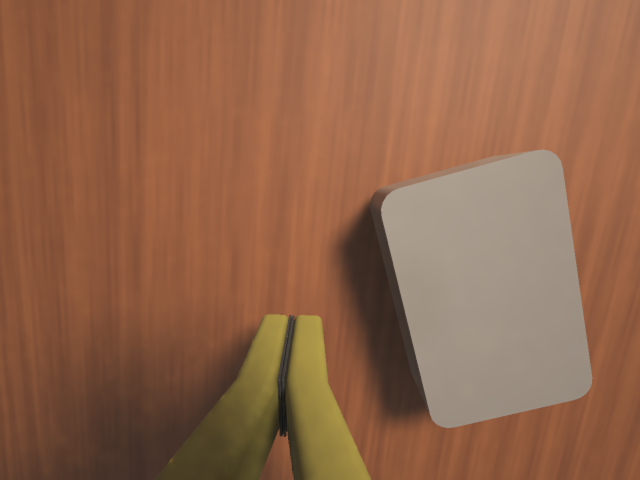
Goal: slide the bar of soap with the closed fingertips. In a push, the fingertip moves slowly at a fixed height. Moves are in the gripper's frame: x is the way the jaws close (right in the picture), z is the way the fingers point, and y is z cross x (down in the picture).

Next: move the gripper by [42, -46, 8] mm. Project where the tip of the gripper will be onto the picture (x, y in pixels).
[427, 204]

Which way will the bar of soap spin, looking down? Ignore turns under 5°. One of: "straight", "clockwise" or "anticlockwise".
clockwise

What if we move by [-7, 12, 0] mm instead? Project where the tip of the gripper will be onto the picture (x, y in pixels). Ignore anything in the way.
[273, 366]
